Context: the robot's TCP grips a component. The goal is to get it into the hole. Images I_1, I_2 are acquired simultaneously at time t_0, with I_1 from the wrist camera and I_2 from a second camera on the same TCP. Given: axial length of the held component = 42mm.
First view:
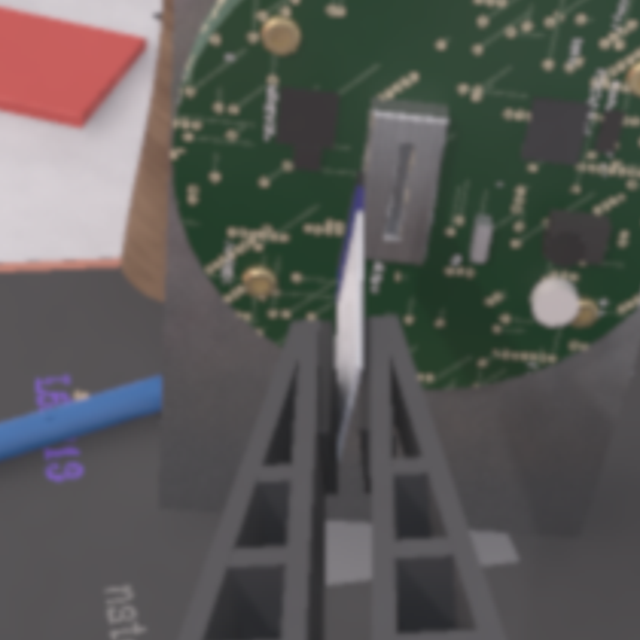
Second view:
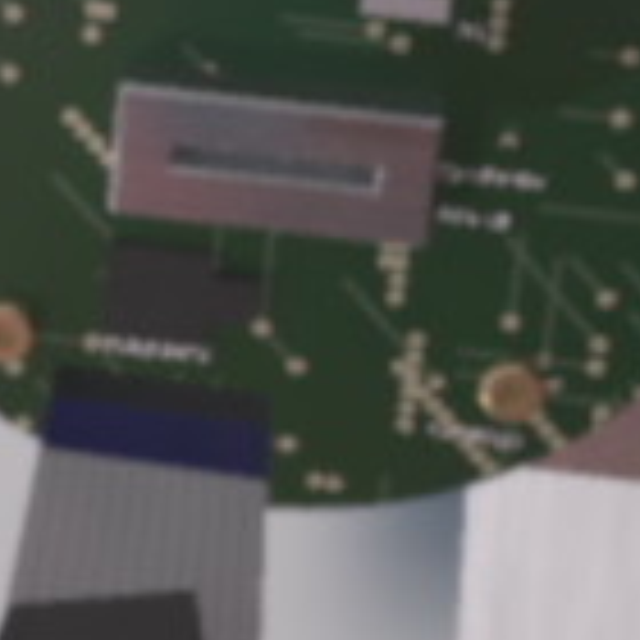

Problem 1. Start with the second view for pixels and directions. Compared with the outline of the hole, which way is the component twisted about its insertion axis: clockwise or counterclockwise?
It's twisted clockwise.
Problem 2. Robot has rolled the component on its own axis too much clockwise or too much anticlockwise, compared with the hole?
clockwise
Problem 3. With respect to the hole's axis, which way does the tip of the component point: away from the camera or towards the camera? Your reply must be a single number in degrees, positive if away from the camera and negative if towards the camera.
-1
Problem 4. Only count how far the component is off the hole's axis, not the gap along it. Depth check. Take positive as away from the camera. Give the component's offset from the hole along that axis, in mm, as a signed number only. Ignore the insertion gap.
+8.8
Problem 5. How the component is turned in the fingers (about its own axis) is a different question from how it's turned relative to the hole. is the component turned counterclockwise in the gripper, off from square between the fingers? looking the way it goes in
no
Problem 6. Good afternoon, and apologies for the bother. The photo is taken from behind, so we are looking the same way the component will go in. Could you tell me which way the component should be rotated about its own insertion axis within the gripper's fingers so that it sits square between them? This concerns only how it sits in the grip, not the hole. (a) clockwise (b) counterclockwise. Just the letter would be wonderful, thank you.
b
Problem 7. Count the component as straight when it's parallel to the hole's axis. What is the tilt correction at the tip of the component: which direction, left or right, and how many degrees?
Right, 2°
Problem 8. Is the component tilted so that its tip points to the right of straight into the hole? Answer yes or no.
no
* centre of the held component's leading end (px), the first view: (351, 218)
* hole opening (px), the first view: (399, 192)
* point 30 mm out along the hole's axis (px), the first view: (406, 303)
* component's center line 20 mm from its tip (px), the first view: (349, 304)
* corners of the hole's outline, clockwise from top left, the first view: (400, 144), (413, 145), (398, 238), (386, 237)
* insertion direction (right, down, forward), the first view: [-0.05, -0.64, 0.77]
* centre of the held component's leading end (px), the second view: (163, 384)
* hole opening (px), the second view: (274, 168)
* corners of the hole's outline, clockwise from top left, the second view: (172, 146), (378, 169), (375, 191), (170, 167)
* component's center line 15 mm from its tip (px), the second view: (146, 515)
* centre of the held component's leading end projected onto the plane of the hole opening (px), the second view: (188, 251)
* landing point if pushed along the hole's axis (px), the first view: (350, 151)
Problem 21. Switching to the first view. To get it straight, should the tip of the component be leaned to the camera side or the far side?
Lean it 2° to the far side.
